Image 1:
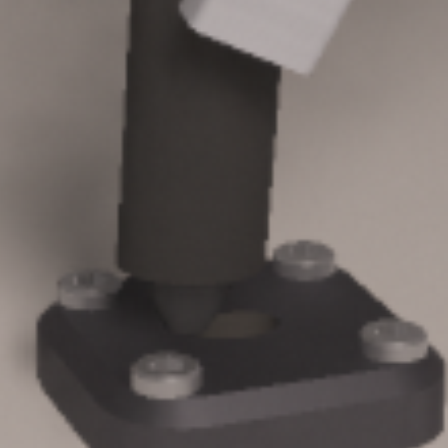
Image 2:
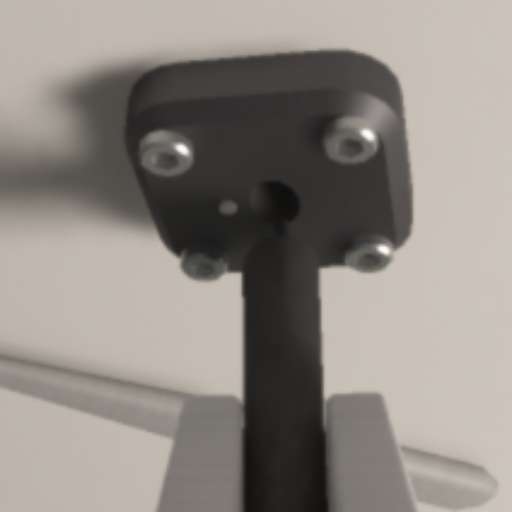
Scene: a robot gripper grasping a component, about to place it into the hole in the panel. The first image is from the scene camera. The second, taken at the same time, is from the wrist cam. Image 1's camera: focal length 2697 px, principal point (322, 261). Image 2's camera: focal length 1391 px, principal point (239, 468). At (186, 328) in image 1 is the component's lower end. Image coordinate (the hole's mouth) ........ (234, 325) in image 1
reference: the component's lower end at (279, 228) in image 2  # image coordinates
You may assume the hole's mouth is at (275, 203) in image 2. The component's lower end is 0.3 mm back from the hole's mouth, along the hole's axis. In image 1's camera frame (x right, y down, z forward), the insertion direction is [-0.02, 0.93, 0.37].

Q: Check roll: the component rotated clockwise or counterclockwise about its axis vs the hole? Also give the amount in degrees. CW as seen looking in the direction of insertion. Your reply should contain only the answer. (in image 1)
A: 9° clockwise
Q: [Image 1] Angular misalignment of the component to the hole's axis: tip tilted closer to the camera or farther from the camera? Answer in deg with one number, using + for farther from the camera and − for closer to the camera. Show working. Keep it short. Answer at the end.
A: Tip at (186, 328)
20 mm back along its center line: (200, 121)
If it were straight, that would be at (187, 116)
The difference has a component of 3.5 px closer to the camera
At about 3.65 px/mm, that's 3.5 / 3.65 = 1.0 mm
Its rear end leans asin(1.0 / 20) = 3° that way, so its tip points farther from the camera
Final answer: 3
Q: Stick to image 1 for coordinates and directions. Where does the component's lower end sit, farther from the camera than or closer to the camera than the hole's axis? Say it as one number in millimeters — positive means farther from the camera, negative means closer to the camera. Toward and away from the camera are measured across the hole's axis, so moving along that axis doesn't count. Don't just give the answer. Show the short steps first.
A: Image 1: tip at (186, 328), hole at (234, 325)
Image 2: tip at (279, 228), hole at (275, 203)
Let g be the gap along the axis, d the offset away from image 1's camera, and s the offset to the right in image 1
s ≈ -4.3 mm
In image 1 it looks -0.3 mm out along the axis: 0.92 g + 0.39 d = -0.3
In image 2 it looks 0.7 mm across the axis (right is positive): -0.99 d + 0.17 s = 0.7
Solving: g = 0.3 mm, d = -1.4 mm
Final answer: -1.4
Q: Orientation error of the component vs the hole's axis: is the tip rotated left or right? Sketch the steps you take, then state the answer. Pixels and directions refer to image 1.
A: Tip at (186, 328)
20 mm back along its center line: (200, 121)
If it were straight, that would be at (187, 116)
The difference has a component of 13.7 px right
At about 11.52 px/mm, that's 13.7 / 11.52 = 1.2 mm
Its rear end leans asin(1.2 / 20) = 3° that way, so its tip points left
Final answer: Left
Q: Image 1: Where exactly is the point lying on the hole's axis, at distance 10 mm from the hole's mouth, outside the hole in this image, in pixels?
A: (235, 221)
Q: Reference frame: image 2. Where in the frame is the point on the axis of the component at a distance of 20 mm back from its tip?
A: (282, 366)
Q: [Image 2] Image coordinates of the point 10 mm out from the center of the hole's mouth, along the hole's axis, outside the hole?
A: (271, 273)
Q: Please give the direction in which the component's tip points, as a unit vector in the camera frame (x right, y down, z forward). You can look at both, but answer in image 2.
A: [0.00, -0.87, 0.49]
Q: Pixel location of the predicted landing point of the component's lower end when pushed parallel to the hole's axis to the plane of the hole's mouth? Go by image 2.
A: (280, 226)
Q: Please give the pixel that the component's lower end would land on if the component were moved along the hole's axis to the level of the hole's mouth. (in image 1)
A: (186, 331)
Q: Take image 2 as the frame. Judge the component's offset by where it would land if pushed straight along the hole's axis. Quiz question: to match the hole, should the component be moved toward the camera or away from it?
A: Toward it
